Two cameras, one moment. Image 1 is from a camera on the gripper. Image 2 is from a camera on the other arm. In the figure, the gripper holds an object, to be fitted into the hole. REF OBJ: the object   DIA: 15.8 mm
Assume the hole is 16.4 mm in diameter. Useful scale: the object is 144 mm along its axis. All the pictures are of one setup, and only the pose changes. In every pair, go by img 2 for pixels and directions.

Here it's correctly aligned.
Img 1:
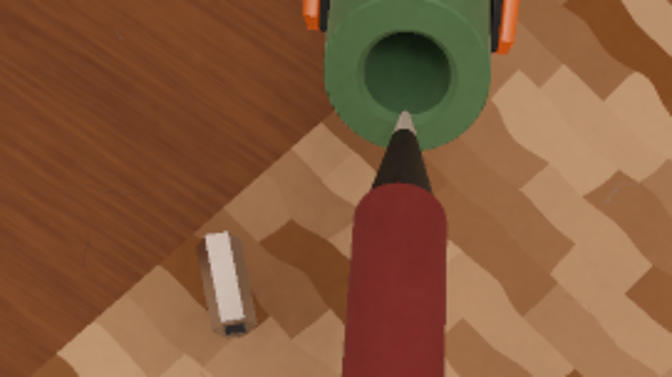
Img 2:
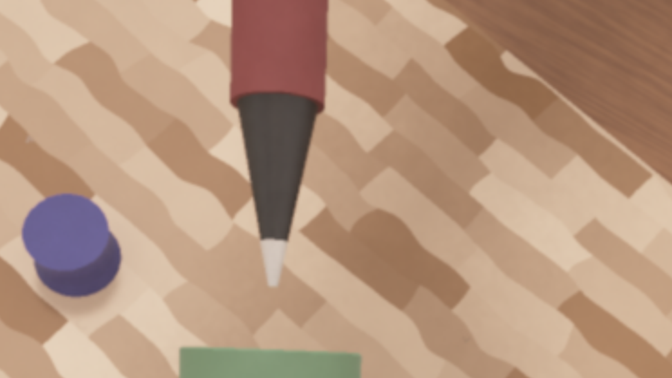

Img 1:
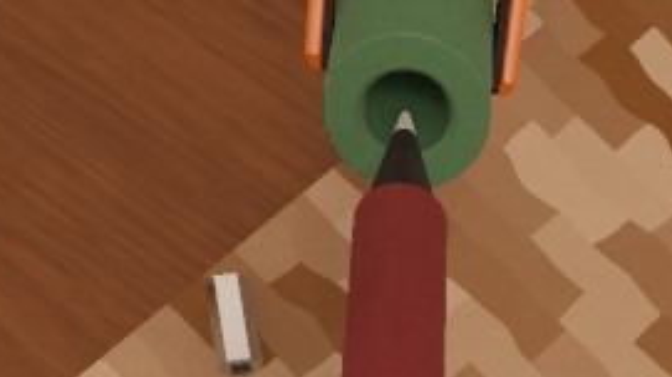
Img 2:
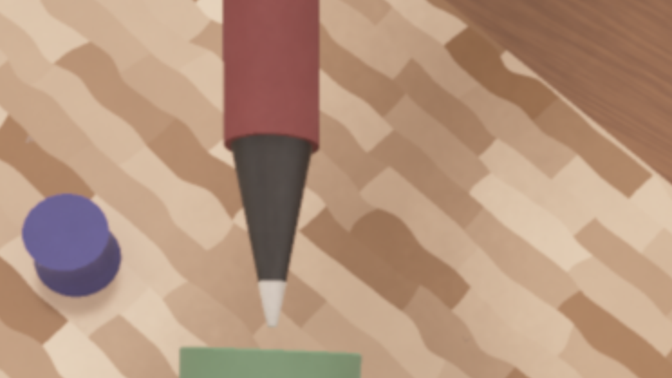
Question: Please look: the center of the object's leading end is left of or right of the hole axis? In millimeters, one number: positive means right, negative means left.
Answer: 0.0

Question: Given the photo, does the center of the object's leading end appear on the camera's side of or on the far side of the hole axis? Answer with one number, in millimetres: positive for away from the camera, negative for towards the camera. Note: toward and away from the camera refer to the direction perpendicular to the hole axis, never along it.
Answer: -2.8

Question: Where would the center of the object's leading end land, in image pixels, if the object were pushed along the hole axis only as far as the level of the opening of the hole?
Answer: [271, 349]

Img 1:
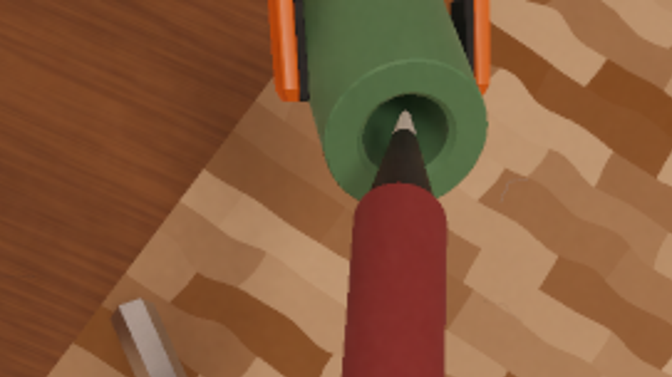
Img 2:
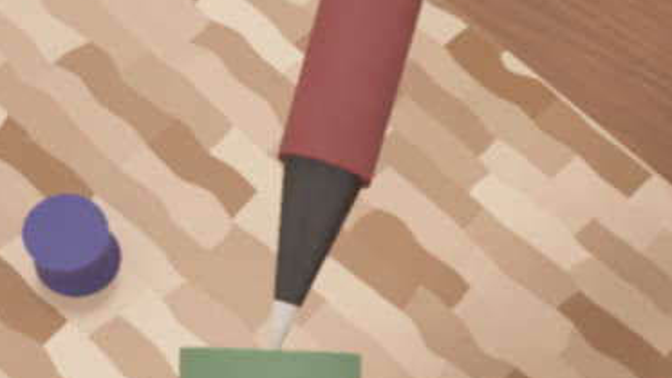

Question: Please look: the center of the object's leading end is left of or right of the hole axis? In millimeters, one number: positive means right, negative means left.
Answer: 0.6

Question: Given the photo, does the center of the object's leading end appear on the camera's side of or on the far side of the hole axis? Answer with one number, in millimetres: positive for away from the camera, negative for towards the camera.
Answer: -5.3

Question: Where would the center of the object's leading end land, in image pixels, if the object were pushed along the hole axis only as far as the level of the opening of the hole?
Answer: [274, 349]
